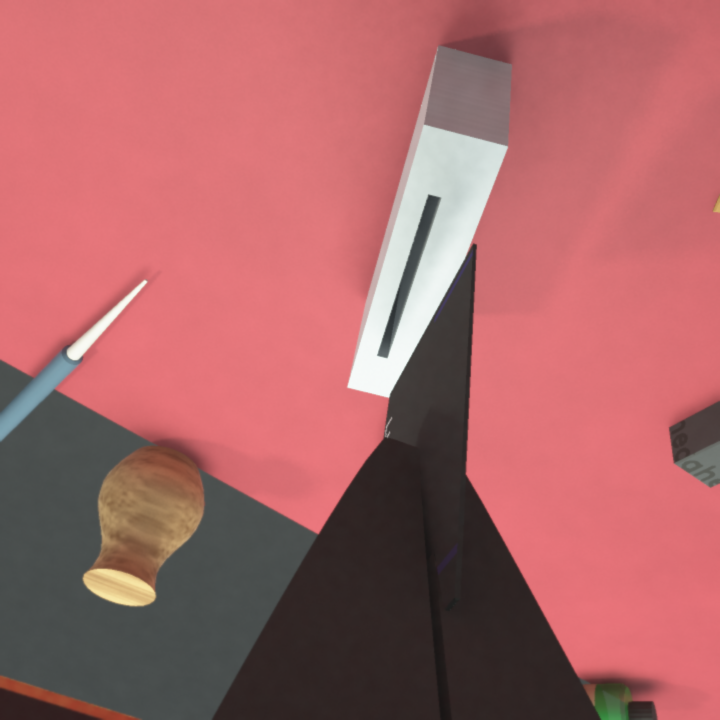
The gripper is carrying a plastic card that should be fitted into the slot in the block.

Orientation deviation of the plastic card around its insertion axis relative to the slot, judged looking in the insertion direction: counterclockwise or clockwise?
clockwise
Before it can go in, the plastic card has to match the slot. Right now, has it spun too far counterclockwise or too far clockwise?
clockwise
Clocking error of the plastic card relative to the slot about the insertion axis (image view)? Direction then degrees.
CW 7 deg
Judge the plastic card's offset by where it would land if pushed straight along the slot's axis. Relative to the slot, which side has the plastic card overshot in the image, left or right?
Right
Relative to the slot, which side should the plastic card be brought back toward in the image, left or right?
Left
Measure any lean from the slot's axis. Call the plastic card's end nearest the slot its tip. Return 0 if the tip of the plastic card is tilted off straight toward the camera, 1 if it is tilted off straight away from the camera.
1
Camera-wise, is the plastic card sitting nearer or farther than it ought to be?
farther
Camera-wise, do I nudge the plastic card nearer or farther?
nearer
